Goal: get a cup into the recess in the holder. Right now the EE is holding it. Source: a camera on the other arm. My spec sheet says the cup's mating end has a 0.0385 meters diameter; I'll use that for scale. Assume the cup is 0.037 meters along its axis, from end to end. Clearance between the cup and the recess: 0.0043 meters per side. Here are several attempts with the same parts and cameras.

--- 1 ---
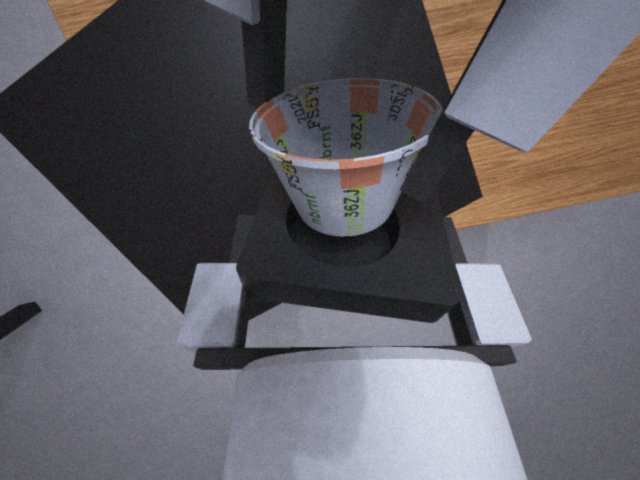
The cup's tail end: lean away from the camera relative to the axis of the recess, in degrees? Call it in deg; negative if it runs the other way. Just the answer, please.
2.9

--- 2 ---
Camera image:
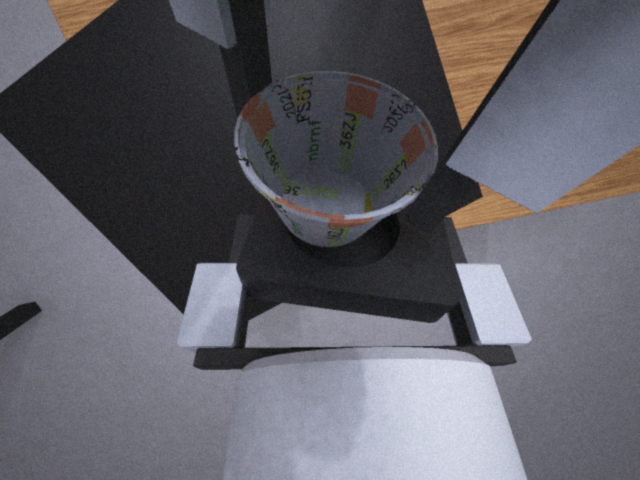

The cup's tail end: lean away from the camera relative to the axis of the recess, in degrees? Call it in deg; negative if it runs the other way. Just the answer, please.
-11.0

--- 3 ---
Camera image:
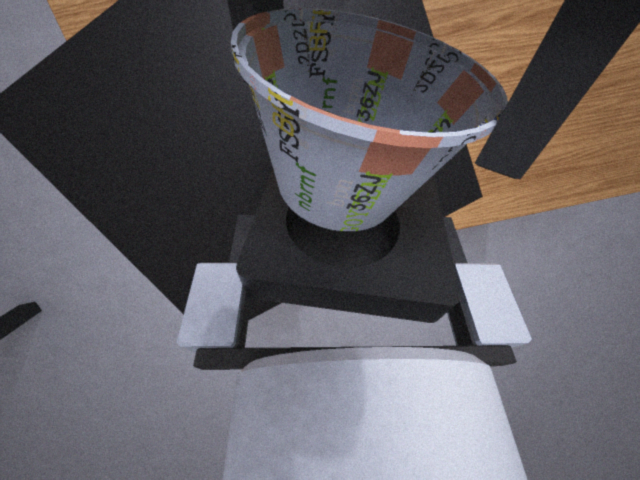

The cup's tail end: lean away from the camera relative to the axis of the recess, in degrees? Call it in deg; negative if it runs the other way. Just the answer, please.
-0.8

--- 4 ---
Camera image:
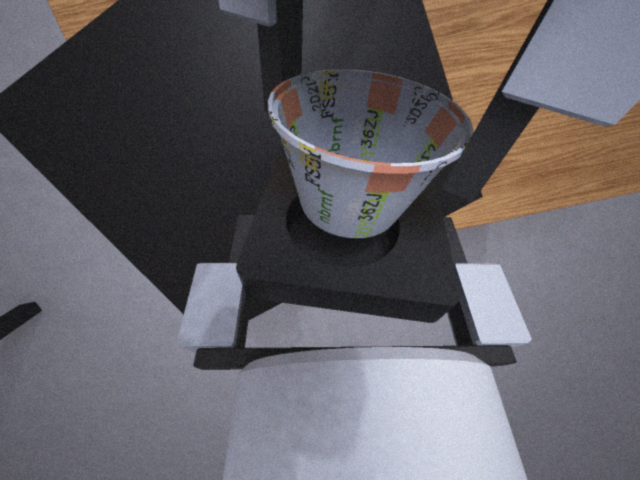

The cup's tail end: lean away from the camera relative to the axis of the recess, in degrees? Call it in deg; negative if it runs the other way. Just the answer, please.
2.0

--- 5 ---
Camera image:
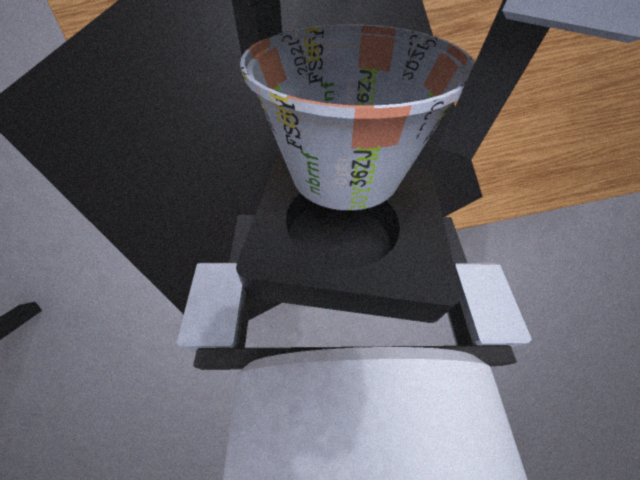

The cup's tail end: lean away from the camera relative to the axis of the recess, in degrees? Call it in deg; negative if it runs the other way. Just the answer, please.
0.3

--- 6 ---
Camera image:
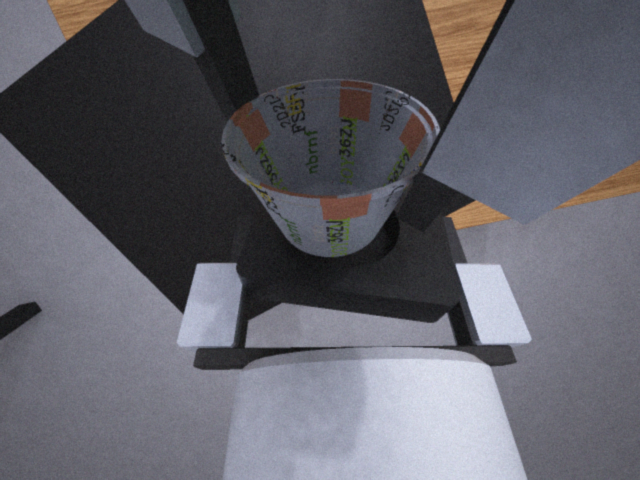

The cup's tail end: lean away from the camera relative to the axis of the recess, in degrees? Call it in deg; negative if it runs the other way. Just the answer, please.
-1.3

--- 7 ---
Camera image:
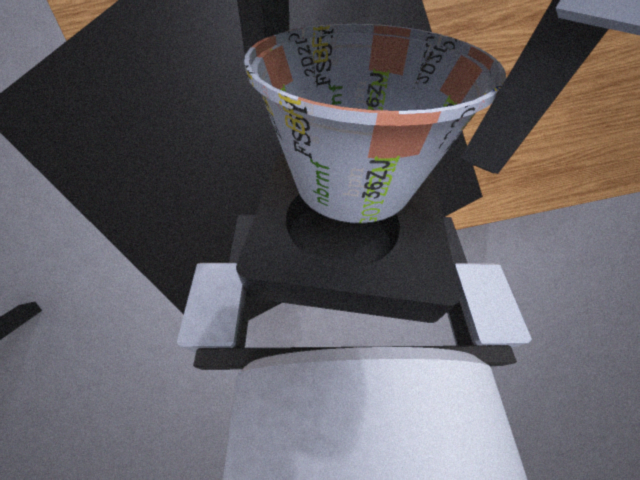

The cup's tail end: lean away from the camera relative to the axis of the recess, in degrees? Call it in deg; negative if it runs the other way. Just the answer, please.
1.1

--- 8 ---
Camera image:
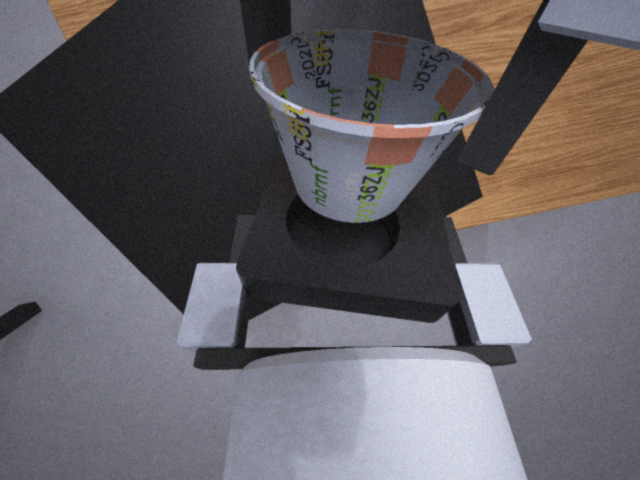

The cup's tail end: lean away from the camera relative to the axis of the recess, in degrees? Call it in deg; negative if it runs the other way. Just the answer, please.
0.0
